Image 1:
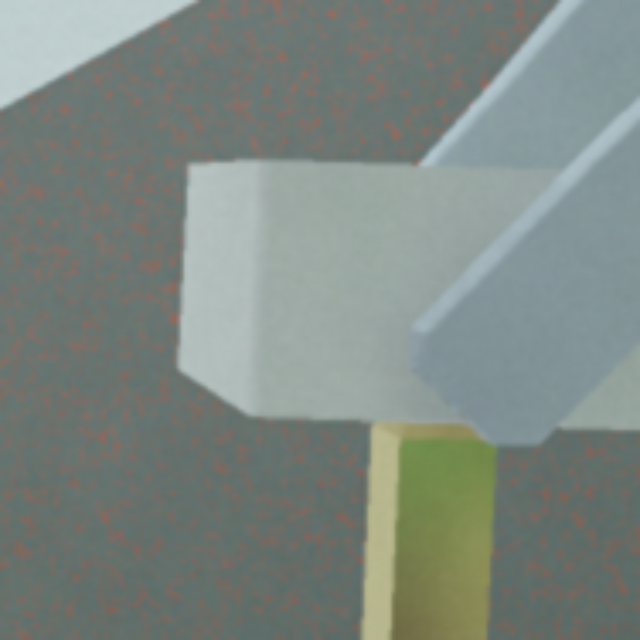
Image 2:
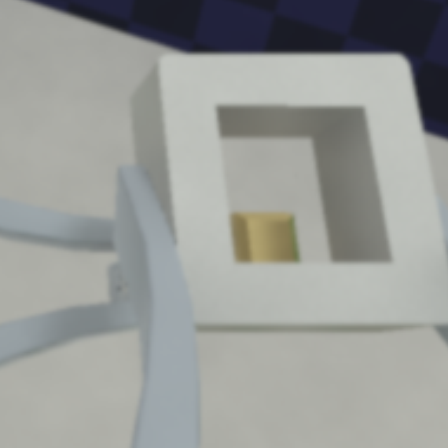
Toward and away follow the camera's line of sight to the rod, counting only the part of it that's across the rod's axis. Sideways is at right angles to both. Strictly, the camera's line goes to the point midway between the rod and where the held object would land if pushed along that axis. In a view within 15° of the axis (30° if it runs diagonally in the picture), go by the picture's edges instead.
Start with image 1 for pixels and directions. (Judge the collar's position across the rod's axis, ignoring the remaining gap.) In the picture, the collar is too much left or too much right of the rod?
Too much left
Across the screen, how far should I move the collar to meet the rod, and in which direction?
3.4 mm to the right
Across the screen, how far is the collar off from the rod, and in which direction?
3.4 mm to the left
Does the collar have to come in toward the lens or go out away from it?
out
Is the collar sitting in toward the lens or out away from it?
in
